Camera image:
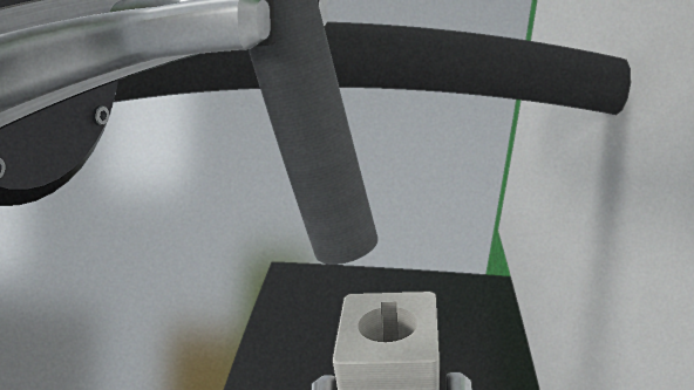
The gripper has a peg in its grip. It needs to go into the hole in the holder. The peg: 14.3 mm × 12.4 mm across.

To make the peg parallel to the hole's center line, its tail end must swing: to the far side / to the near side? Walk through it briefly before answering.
If it were straight, the peg would be seen about 63° from end-on
It's seen about 61° from end-on
Its tail end leans 63 - 61 = 2° to the near side, so its tip points to the far side
=> Far side
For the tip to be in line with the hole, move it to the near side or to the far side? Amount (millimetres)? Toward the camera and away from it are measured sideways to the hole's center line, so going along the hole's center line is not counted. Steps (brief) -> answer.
Tip at (346, 245), hole at (387, 323)
Gap along the axis ≈ 20.6 mm
Pushed straight in, it lands at (356, 333)
Its miss has a component of 6.3 px to the near side
Scale that way ≈ 2.81 px/mm
Offset = 6.3 / 2.81 = 2.2 mm
=> Far side, 2.2 mm
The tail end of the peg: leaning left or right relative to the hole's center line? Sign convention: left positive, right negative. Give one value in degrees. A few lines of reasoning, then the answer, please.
Tip at (346, 245)
30 mm back along its center line: (301, 94)
If it were straight, that would be at (331, 87)
The difference has a component of 29.5 px left
At about 6.09 px/mm, that's 29.5 / 6.09 = 4.8 mm
Its tail end leans asin(4.8 / 30) = 9° that way, so its tip points right
=> 9
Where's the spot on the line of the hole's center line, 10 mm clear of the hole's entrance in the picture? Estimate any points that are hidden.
(384, 283)
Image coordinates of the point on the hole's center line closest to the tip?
(381, 237)
